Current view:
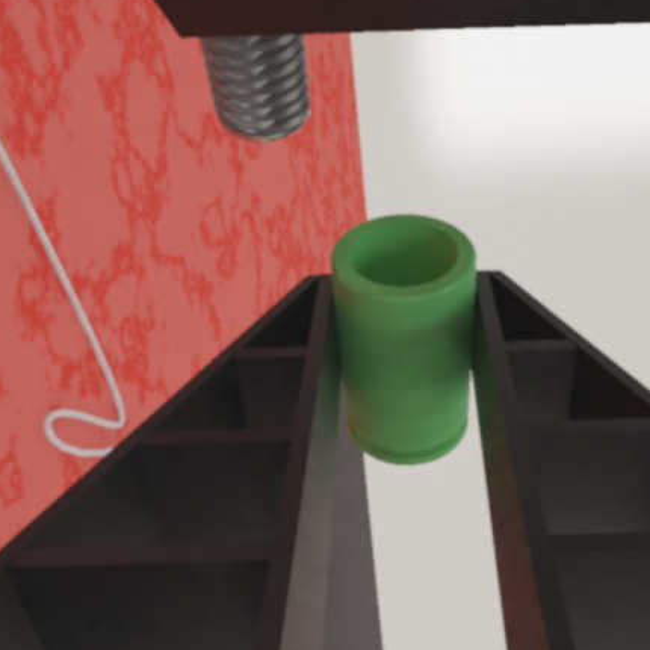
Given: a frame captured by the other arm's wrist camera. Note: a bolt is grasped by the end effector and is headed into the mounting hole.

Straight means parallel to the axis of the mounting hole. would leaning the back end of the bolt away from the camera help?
yes
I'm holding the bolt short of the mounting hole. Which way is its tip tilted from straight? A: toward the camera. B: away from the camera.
B
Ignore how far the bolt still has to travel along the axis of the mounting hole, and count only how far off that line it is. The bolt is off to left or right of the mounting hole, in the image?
Left
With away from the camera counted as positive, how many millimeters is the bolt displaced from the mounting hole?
18 mm
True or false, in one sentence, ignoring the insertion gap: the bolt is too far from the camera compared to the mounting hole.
True, it is too far from the camera.
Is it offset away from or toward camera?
Away
